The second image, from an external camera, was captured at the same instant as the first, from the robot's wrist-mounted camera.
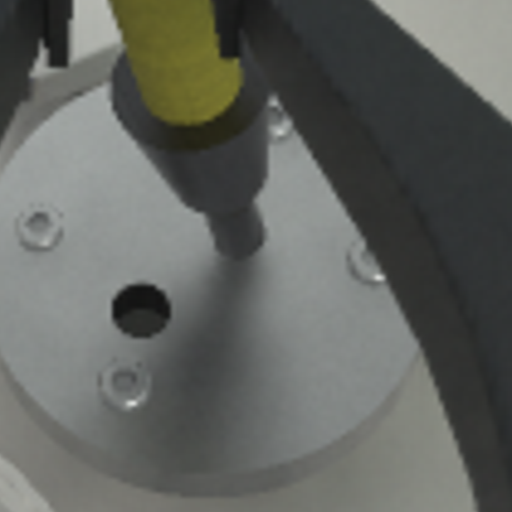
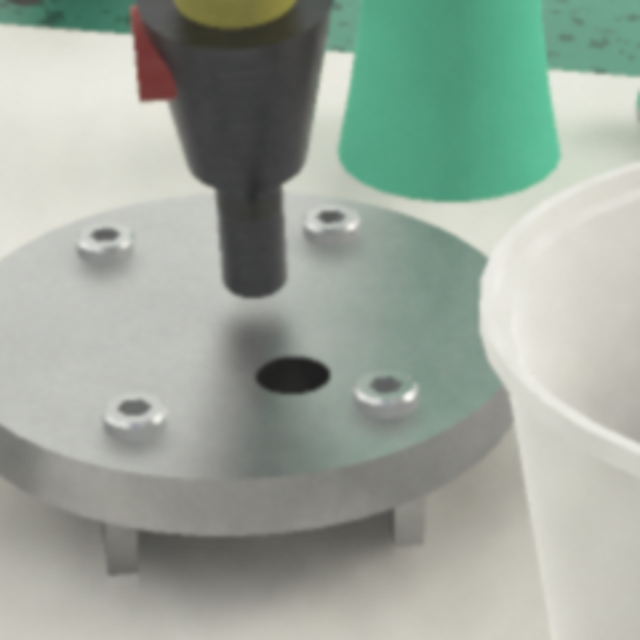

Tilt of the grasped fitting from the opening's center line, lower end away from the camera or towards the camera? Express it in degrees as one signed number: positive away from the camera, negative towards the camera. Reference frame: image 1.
2
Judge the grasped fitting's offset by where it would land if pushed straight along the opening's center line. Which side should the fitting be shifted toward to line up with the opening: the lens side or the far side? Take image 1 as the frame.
the lens side
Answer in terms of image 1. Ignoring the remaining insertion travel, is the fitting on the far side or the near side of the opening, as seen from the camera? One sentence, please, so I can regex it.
It is on the far side.
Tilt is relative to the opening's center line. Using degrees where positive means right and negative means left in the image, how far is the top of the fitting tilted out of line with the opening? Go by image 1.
-10°
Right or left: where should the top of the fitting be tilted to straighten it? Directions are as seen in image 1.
right
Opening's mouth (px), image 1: (140, 310)
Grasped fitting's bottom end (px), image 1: (239, 236)
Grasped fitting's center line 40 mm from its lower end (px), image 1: (181, 52)
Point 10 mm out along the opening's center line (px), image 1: (139, 266)
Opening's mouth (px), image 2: (293, 375)
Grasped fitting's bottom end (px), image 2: (254, 278)
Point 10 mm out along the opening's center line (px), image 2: (291, 285)
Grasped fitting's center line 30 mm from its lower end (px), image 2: (238, 34)
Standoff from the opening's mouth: 2.7 mm
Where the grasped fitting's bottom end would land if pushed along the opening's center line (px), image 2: (255, 301)
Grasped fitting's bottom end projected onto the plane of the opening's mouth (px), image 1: (239, 248)
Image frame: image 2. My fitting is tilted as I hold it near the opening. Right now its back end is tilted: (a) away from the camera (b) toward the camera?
b
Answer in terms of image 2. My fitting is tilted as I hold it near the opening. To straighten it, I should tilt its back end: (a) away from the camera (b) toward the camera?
a
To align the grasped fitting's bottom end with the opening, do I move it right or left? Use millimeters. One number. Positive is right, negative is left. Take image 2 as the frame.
3.5
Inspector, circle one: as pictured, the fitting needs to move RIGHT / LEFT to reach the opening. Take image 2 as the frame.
Right
